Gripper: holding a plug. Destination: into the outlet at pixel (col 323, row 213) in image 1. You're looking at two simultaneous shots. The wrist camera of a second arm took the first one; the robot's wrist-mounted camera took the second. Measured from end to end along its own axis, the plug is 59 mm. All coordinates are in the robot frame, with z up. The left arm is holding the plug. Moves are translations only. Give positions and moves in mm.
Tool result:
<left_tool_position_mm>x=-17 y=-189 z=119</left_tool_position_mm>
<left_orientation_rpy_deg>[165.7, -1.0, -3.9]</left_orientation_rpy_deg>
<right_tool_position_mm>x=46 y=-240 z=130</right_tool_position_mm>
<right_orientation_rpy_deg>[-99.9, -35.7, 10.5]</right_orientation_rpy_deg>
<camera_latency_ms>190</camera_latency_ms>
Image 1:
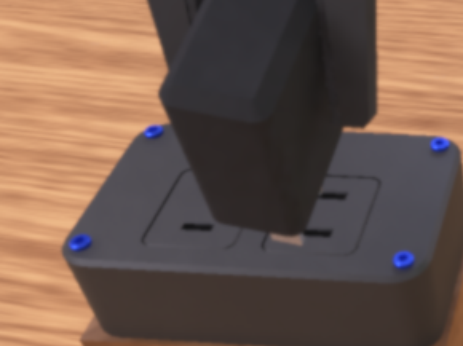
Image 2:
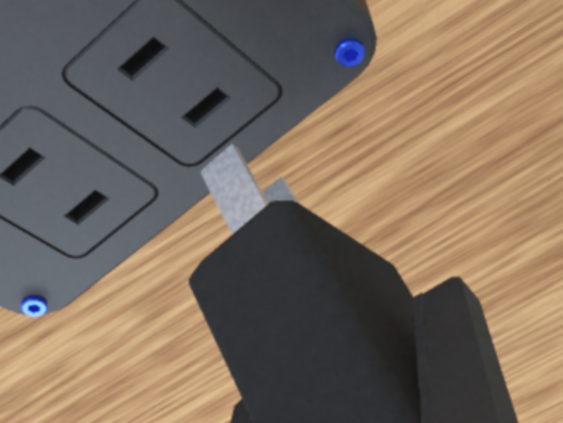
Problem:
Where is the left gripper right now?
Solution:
x=-17 y=-189 z=119
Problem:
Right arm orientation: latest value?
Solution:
[-99.9, -35.7, 10.5]
